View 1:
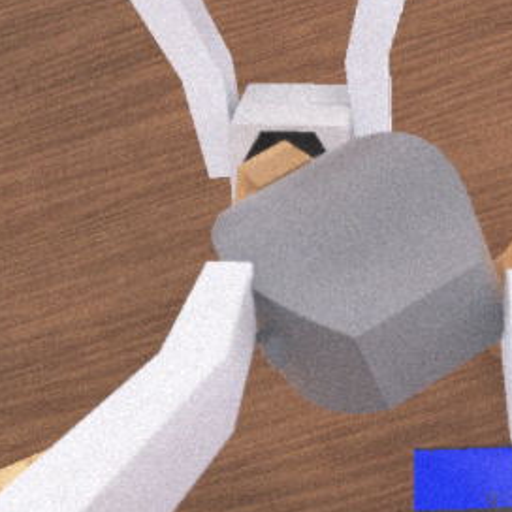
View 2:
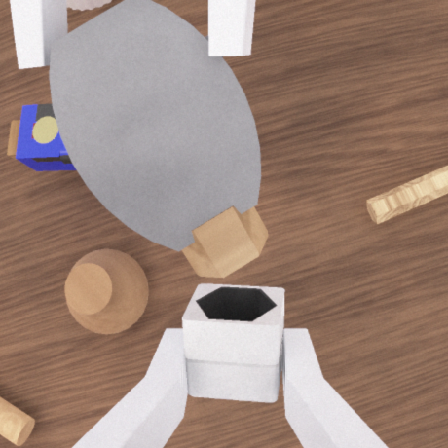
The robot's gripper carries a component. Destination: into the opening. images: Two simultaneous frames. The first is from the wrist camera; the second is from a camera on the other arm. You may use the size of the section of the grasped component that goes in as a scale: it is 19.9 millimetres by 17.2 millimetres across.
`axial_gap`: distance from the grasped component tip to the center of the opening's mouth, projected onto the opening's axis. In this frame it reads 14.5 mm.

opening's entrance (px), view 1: [288, 173]
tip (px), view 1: [277, 189]
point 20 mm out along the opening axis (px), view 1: [276, 220]
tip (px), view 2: [234, 256]
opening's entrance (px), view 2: [235, 303]
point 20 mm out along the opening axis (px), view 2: [234, 229]
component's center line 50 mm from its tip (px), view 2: [125, 72]
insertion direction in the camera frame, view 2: [0.00, 0.90, 0.43]
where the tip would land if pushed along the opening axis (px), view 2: [235, 309]
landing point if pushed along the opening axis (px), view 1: [286, 157]
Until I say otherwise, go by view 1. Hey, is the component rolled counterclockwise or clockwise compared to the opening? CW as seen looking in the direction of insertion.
counterclockwise
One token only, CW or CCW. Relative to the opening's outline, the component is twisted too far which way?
CCW
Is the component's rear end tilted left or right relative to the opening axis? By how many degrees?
right, 24 degrees
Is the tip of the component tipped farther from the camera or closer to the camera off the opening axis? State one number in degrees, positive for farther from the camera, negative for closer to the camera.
14
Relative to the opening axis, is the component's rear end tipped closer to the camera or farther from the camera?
closer
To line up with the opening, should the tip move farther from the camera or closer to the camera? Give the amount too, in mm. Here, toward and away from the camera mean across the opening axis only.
farther, 3 mm
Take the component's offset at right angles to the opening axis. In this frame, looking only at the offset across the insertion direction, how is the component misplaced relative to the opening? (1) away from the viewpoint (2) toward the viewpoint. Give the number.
2
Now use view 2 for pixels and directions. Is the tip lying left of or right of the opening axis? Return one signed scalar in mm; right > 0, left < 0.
0
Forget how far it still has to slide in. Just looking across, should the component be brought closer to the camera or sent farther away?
farther away
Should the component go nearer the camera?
No
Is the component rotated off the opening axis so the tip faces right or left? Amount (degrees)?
right, 28 degrees
